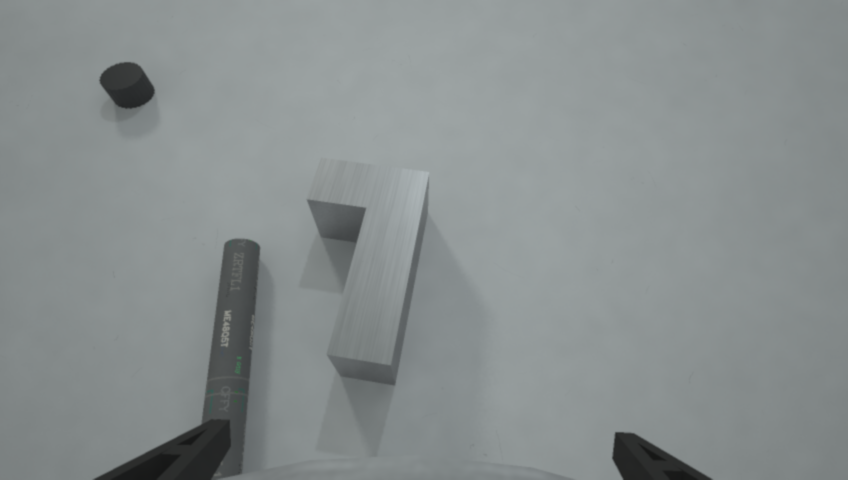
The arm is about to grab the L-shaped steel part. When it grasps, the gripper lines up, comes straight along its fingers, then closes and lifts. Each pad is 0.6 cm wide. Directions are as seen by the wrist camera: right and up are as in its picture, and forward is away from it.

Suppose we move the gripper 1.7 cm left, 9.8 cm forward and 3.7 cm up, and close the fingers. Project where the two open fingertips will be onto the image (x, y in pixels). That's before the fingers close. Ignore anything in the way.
(288, 250) and (476, 255)

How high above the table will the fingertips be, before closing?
2.5 cm

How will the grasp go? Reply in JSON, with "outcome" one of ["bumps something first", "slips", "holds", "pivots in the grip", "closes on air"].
{"outcome": "holds"}
